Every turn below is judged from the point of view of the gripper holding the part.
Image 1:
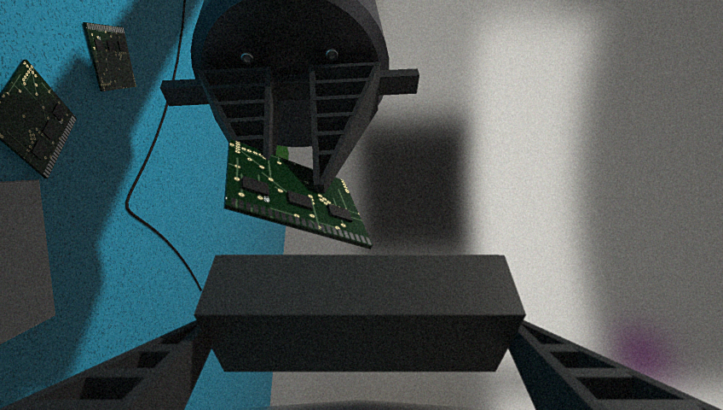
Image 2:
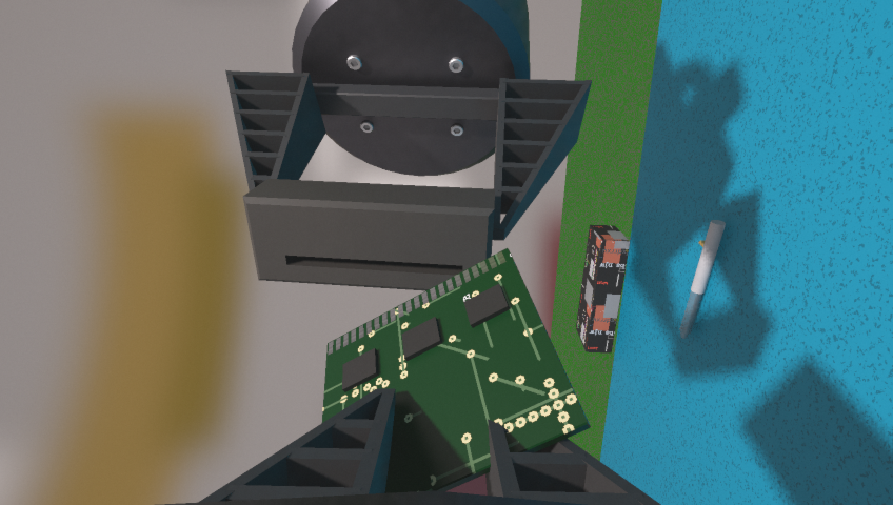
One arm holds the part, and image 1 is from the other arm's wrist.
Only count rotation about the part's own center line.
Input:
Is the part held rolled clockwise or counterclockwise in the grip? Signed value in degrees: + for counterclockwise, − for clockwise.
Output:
+30
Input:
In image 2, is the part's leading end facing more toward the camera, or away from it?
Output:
Away
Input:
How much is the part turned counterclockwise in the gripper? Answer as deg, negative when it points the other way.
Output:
+30
